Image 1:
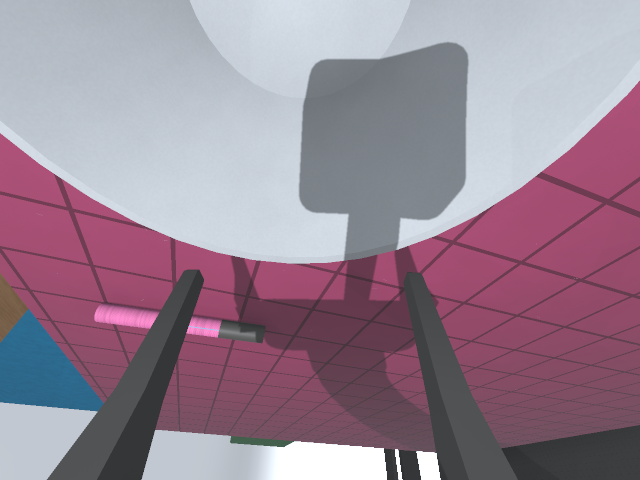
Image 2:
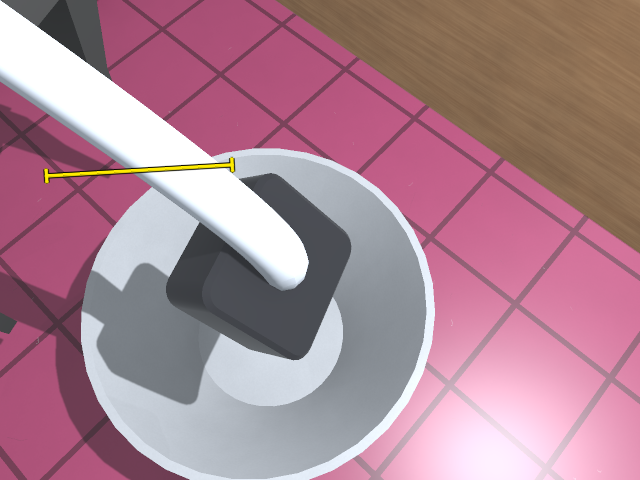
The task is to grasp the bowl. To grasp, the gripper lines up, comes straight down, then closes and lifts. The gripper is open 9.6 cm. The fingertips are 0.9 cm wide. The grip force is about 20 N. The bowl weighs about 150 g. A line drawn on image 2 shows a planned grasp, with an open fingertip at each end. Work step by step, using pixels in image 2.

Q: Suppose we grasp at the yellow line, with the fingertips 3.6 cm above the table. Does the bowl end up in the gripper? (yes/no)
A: Open fingertips: (46, 175) and (232, 164)
Way in: clear.
Between the pads: nothing. They close 0.5 cm to the side of it.
Answer: no
